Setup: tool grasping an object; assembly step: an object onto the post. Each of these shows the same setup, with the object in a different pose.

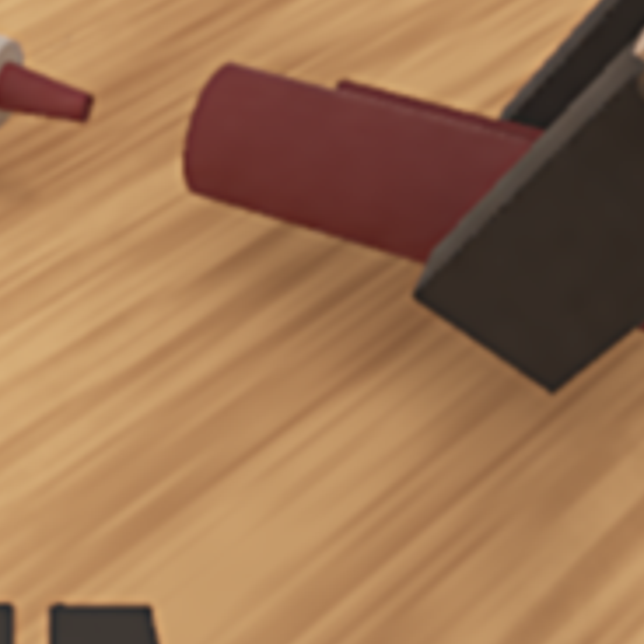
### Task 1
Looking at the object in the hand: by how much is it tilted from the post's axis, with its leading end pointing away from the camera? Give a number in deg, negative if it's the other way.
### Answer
4
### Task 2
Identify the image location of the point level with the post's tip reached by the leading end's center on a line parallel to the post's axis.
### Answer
(98, 97)
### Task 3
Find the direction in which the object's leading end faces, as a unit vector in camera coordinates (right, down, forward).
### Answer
[-0.87, -0.30, 0.39]
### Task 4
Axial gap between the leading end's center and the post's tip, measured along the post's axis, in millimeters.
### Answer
14.2 mm

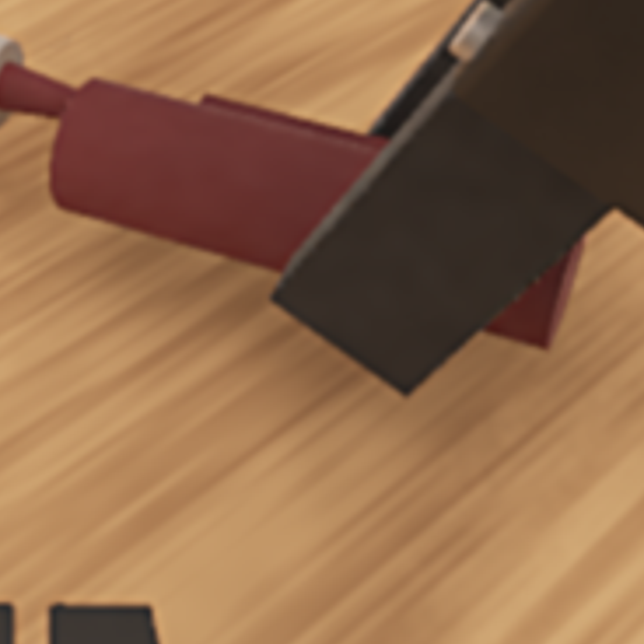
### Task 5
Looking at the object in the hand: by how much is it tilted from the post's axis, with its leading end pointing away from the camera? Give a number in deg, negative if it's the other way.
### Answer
0
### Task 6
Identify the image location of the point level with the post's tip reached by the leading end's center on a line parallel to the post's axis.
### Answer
(72, 142)
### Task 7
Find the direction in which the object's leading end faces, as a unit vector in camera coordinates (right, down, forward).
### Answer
[-0.90, -0.28, 0.33]
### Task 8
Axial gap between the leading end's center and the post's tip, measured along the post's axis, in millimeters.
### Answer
0.7 mm

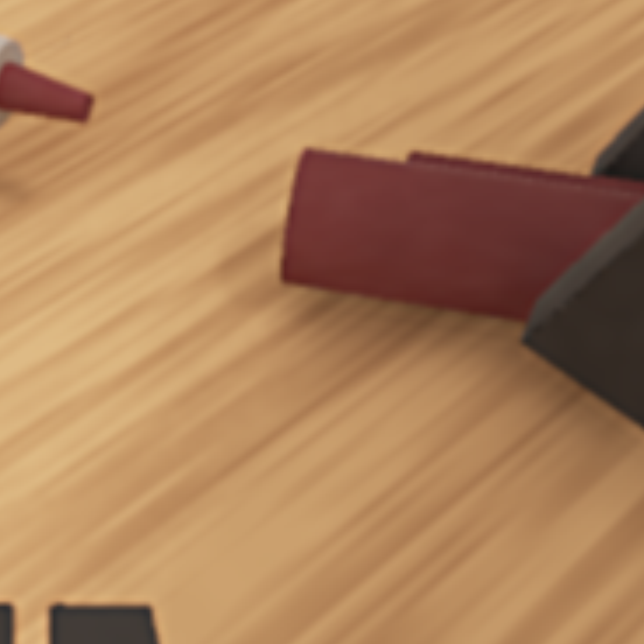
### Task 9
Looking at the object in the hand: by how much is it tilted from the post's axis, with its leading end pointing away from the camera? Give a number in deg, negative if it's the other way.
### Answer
-8
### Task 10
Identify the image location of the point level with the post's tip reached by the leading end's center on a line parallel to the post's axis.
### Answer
(86, 156)
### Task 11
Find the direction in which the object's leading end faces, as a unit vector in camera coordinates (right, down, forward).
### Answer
[-0.97, -0.16, 0.20]
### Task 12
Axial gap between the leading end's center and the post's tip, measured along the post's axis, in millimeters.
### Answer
25.7 mm

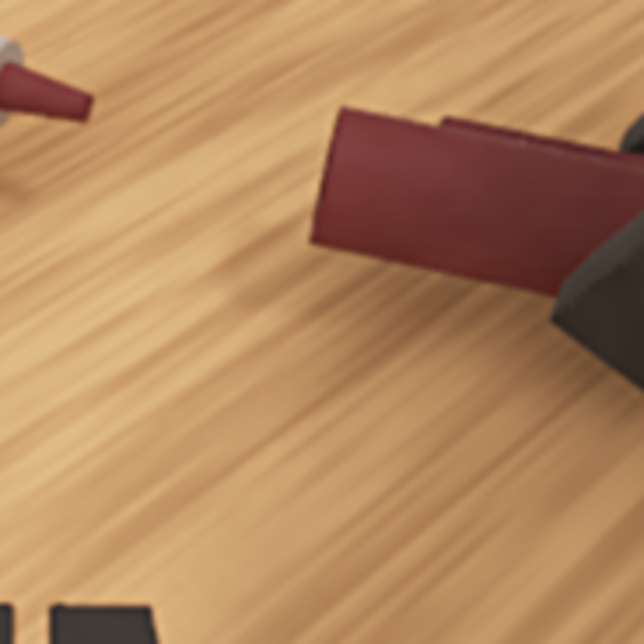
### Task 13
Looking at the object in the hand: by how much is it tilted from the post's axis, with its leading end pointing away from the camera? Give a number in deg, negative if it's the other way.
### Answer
-14
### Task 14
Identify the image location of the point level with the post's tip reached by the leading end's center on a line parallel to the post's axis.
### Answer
(86, 109)
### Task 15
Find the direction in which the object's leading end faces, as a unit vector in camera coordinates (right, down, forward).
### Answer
[-0.97, -0.22, 0.09]
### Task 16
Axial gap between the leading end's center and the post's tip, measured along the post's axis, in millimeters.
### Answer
28.7 mm
